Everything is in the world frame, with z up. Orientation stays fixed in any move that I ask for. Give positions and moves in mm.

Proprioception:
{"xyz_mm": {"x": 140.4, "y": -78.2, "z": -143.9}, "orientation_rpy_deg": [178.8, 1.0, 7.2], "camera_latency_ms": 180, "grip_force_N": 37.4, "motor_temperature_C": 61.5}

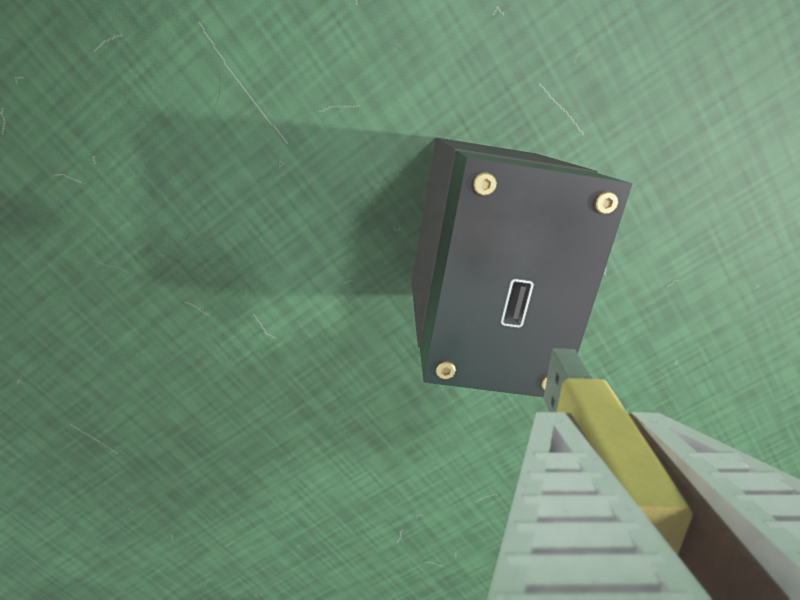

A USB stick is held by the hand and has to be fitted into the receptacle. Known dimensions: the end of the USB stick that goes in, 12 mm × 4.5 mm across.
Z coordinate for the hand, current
-143.9
